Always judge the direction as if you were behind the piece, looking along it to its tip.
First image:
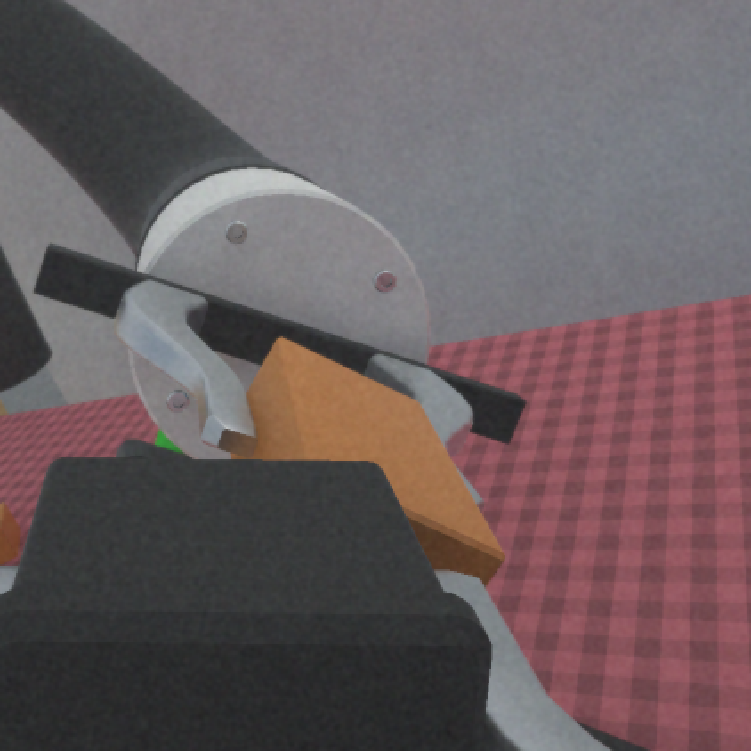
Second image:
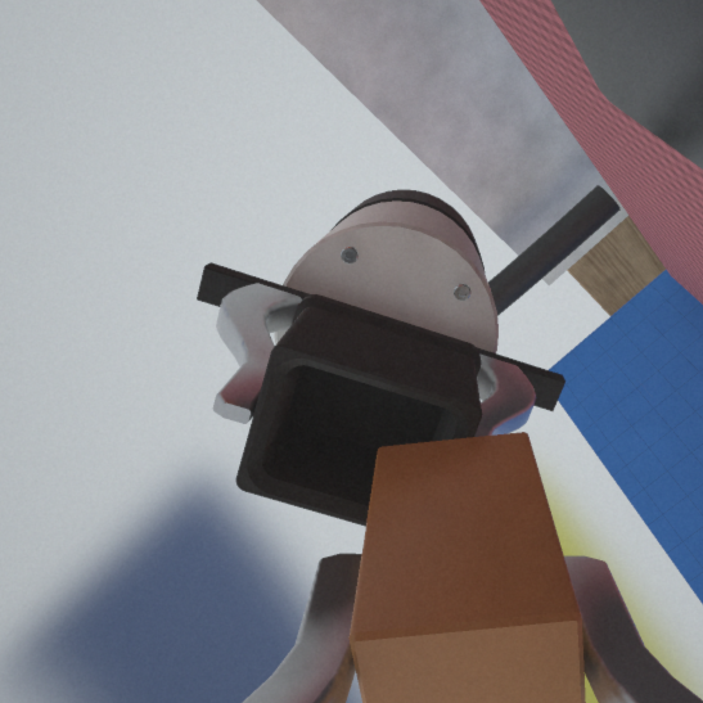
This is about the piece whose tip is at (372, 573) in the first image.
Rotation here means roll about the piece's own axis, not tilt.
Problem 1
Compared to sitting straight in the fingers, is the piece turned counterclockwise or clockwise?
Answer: counterclockwise
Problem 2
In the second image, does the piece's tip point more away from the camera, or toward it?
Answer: away
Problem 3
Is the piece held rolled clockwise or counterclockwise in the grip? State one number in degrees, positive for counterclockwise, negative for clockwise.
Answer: 8
